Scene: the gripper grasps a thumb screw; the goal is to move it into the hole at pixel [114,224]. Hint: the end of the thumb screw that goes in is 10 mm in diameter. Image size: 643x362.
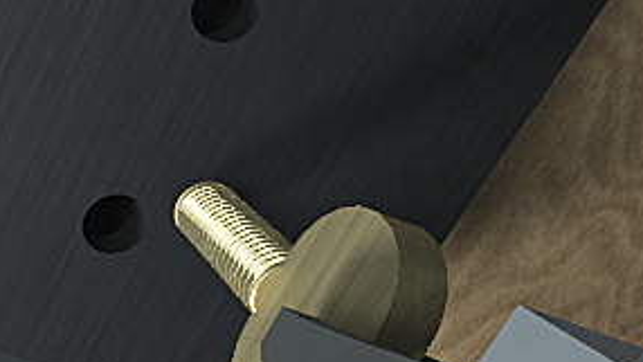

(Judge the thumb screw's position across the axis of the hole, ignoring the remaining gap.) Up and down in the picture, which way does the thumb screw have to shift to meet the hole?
Down

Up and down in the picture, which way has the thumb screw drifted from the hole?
Up

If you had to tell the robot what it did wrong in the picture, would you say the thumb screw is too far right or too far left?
I'd say it's too far right.

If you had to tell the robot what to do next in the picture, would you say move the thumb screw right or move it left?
I'd say move it left.

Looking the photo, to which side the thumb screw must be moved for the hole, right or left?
Left
